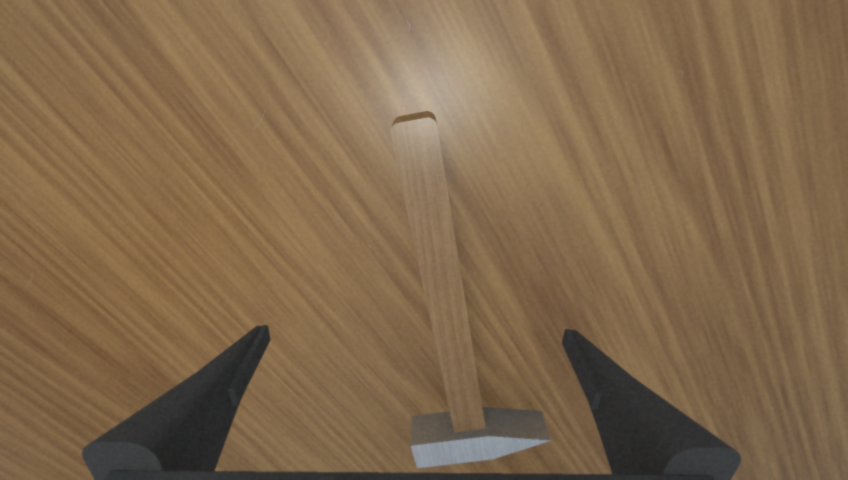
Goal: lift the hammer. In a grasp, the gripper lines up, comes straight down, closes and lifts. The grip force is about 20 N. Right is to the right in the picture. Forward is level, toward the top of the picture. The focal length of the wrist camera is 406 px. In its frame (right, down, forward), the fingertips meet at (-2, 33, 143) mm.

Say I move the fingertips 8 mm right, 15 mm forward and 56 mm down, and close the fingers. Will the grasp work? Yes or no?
No
